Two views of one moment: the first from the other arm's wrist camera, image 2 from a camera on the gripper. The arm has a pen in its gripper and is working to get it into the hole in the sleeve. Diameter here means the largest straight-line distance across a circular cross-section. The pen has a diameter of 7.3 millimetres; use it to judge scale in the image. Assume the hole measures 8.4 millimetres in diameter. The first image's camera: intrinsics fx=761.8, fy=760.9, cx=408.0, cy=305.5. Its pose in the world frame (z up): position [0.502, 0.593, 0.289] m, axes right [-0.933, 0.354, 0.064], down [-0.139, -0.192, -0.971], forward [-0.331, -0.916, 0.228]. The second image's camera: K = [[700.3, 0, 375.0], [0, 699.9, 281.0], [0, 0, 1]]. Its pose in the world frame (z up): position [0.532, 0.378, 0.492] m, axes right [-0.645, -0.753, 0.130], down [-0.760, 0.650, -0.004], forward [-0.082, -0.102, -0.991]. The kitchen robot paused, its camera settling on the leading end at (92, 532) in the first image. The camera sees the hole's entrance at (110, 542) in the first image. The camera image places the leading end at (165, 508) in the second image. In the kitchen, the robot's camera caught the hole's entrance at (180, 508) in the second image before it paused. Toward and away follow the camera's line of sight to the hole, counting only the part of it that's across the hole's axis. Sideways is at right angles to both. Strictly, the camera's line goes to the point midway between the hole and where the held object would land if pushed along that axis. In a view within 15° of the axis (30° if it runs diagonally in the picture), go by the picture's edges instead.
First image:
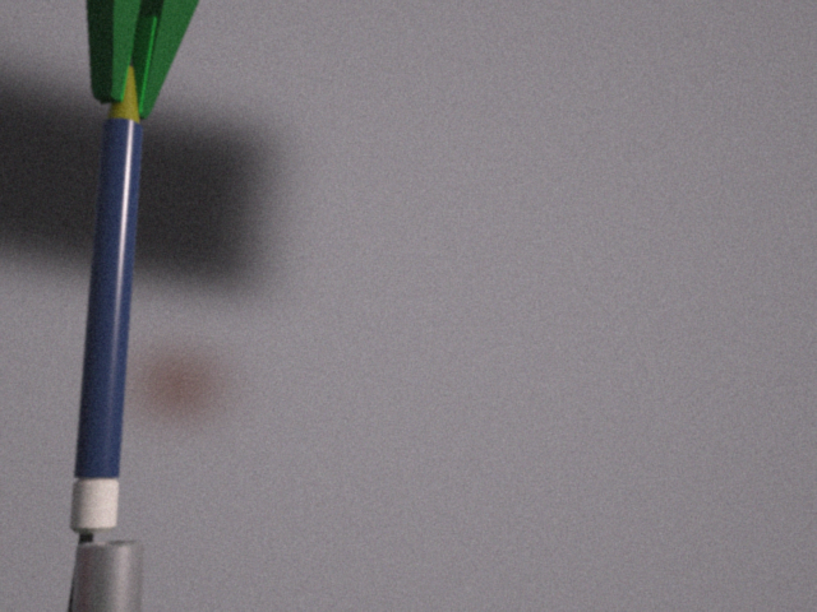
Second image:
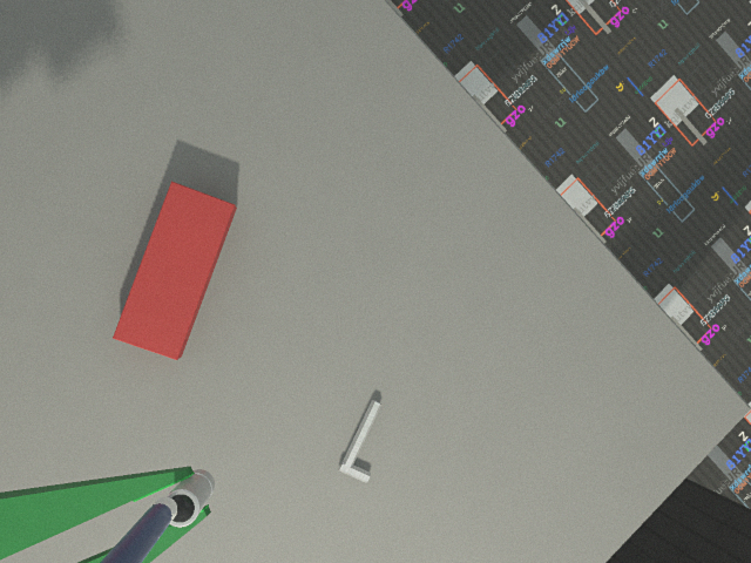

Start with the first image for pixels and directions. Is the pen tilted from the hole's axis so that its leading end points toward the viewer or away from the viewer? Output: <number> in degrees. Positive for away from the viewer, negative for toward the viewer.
0

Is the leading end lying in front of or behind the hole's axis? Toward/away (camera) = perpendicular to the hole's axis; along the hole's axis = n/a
in front

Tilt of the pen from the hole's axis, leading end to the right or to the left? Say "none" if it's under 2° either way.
none

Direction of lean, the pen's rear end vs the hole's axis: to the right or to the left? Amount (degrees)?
1° right

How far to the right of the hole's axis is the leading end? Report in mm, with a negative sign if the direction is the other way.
-3.0
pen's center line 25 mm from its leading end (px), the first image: (103, 386)
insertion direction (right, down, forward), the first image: [0.03, 0.98, -0.22]
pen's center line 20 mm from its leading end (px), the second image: (150, 526)
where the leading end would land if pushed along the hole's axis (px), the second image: (166, 507)
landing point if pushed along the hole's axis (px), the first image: (91, 544)

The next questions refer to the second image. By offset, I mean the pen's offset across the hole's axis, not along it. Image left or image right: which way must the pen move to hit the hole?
Image right

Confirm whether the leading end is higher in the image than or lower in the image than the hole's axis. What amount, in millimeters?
0.5 mm higher

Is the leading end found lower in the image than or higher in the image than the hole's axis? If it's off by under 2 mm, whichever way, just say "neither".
neither
